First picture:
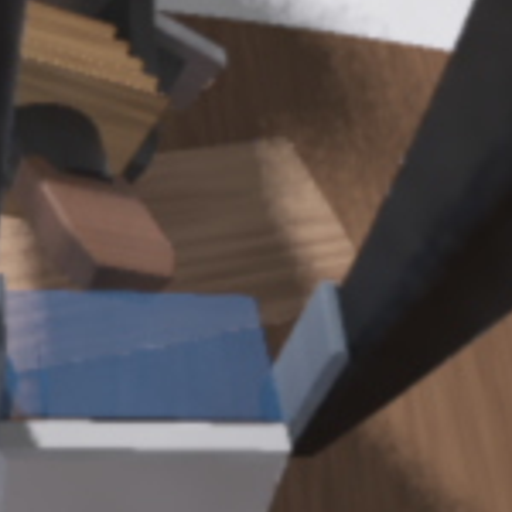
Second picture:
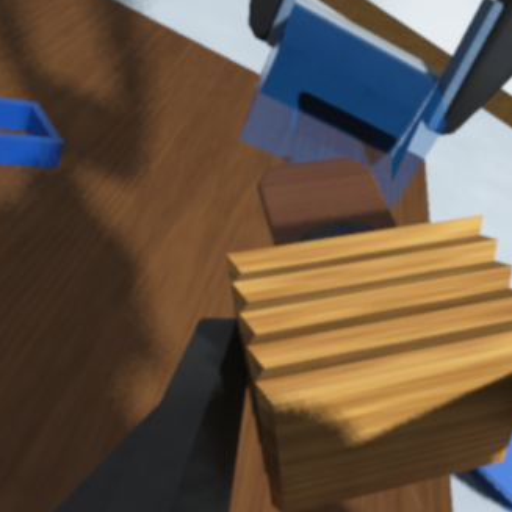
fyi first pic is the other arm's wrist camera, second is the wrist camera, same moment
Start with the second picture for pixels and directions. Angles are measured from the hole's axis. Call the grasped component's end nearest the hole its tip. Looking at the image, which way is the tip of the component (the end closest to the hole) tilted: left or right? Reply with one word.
left
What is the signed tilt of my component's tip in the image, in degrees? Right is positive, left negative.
-18°
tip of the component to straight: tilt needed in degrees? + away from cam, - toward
+4°
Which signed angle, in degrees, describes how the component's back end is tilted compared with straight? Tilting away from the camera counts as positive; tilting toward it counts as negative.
+4°
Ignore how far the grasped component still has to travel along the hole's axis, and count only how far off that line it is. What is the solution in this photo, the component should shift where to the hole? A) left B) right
B
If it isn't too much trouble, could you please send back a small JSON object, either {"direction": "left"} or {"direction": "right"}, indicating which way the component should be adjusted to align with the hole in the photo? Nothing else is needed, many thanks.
{"direction": "right"}
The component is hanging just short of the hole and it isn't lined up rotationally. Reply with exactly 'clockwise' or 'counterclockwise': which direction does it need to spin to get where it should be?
clockwise
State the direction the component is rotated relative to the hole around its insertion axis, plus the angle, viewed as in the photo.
counterclockwise, 26°
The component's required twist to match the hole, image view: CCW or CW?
CW
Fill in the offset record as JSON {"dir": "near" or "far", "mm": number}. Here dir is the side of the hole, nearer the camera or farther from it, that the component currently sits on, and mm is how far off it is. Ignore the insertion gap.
{"dir": "far", "mm": 0.9}
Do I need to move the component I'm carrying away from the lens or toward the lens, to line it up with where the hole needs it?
I need to move it toward the lens.
